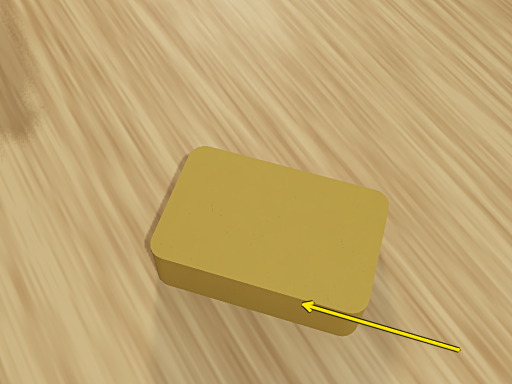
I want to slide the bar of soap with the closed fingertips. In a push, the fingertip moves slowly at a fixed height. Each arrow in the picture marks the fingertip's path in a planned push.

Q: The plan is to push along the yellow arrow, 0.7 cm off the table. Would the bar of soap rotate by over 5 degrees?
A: Yes
